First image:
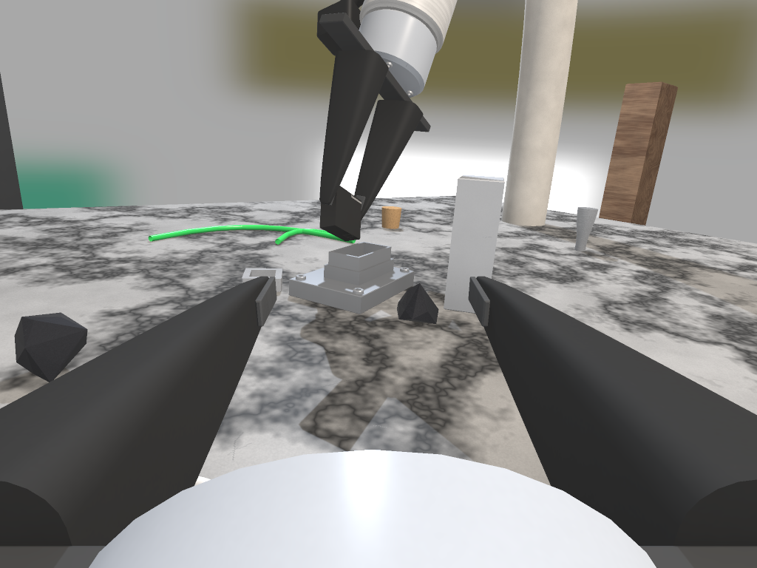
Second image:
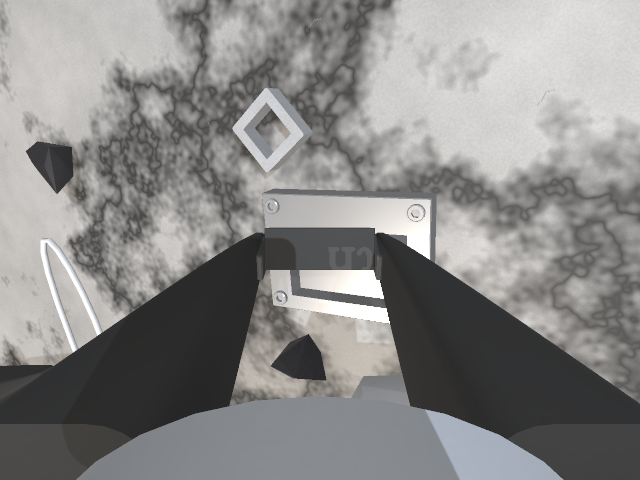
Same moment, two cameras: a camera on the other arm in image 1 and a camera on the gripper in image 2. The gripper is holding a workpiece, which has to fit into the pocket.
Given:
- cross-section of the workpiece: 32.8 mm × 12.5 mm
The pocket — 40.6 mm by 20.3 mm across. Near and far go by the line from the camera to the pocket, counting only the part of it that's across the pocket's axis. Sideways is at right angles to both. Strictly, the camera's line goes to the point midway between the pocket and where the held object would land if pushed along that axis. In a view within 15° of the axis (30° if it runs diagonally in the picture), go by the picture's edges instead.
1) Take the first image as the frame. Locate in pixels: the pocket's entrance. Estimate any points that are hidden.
(361, 249)
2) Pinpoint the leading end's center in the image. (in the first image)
(340, 233)
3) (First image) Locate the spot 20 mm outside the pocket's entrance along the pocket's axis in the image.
(362, 220)
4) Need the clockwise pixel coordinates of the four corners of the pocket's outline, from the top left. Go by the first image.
(332, 251), (363, 242), (388, 246), (358, 256)
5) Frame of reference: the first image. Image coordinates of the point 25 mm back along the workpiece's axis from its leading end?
(342, 200)
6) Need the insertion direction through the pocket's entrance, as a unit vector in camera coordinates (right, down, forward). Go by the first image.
[-0.06, 0.95, 0.29]
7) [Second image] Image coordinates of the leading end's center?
(319, 244)
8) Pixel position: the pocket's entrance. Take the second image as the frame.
(335, 277)
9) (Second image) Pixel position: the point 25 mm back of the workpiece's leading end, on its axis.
(319, 248)
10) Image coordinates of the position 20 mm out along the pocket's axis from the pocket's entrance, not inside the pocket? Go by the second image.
(313, 299)
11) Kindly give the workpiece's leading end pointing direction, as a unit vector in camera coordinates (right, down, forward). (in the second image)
[0.00, -0.03, 1.00]
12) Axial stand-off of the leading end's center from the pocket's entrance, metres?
0.0085 m
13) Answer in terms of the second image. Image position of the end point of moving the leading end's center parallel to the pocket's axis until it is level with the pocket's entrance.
(328, 237)
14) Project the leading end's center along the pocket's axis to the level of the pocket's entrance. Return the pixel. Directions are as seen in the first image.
(340, 245)
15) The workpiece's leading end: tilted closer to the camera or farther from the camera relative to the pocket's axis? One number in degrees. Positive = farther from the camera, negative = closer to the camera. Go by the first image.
-29
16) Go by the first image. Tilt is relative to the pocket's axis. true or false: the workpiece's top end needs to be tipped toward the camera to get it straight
true
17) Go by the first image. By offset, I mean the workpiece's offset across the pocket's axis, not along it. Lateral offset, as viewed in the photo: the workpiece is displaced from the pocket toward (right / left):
Left
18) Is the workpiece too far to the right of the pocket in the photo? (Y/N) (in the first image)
N
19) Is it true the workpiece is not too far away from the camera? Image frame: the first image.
No
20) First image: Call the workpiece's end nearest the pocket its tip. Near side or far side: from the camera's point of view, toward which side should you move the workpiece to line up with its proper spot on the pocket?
Near side
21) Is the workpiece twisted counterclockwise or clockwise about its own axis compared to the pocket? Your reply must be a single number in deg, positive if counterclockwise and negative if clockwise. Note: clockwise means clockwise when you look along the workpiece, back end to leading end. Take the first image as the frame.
0
